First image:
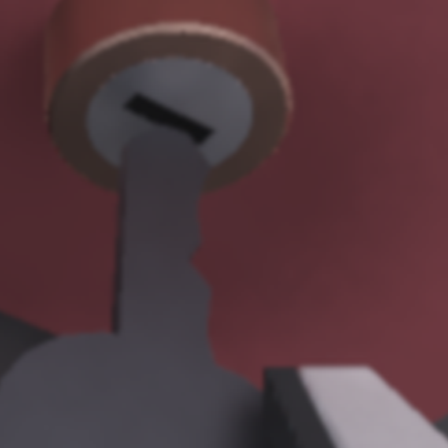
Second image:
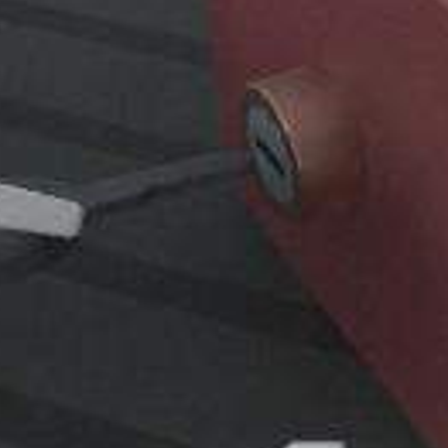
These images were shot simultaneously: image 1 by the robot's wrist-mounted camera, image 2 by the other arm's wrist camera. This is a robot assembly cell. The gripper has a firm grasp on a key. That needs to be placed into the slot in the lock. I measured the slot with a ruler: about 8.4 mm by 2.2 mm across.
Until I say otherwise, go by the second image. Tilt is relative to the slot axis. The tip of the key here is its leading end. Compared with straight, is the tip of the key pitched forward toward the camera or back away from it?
The tip is pitched forward toward the camera.

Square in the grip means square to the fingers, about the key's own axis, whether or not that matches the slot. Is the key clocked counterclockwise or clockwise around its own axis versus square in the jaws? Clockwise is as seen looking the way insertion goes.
Clockwise

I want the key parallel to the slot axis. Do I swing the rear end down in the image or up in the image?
Down

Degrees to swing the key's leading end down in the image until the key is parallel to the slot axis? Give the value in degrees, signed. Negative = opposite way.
-4

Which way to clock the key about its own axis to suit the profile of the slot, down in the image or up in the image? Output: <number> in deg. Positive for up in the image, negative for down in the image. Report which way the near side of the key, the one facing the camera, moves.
-14

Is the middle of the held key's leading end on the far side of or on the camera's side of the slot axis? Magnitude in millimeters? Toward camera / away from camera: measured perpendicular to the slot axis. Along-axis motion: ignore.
Far side, 0.1 mm
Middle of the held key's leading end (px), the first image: [170, 137]
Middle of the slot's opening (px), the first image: [169, 119]
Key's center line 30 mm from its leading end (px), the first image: [164, 425]
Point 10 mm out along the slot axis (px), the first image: [180, 206]
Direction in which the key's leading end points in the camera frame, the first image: [0.10, -0.59, 0.80]
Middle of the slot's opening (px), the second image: [269, 155]
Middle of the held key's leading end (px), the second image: [254, 160]
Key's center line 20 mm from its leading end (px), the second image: [108, 198]
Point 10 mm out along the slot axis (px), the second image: [202, 178]
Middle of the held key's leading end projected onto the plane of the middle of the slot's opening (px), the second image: [269, 155]
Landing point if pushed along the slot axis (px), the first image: [167, 118]
